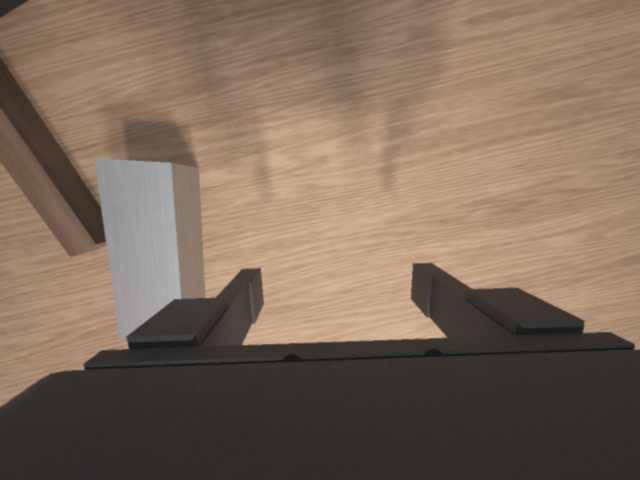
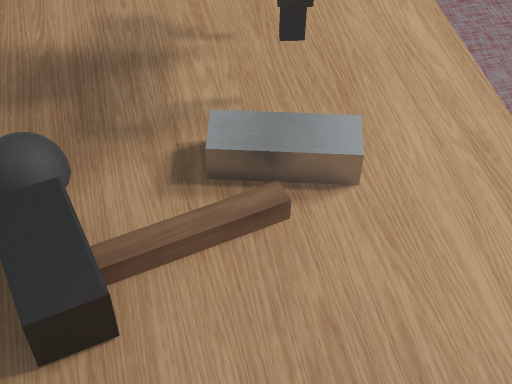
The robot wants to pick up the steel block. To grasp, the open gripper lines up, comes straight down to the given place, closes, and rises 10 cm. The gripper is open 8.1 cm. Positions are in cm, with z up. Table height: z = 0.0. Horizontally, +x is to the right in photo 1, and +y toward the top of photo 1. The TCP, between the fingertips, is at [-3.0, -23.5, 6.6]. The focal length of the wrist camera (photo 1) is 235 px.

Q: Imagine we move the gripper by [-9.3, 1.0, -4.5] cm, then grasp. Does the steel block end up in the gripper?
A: No

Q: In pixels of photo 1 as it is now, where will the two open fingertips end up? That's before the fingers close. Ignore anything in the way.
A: [144, 248] and [258, 244]

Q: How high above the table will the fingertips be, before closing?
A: 2.1 cm
